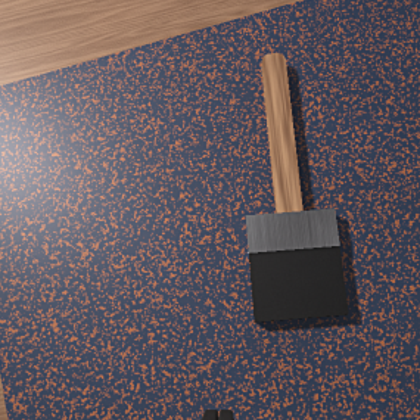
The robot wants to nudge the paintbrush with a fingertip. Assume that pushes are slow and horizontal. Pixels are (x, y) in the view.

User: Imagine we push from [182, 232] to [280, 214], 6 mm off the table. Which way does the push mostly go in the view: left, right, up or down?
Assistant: right

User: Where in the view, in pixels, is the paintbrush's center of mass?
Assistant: [289, 213]

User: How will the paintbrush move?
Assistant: It slides along with almost no turn.
